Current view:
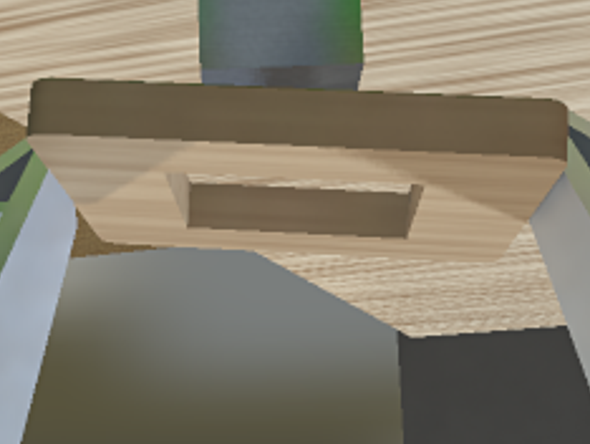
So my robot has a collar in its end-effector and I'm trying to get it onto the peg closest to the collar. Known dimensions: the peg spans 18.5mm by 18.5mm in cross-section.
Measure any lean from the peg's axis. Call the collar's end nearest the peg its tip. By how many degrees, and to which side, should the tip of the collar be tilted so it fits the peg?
6° to the left
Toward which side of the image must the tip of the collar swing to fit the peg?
Left
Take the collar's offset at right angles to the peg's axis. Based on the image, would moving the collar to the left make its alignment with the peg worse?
No
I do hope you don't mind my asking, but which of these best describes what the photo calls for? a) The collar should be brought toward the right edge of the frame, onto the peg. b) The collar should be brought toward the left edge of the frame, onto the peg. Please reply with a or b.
b
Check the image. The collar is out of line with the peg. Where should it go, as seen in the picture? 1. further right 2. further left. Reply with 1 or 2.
2
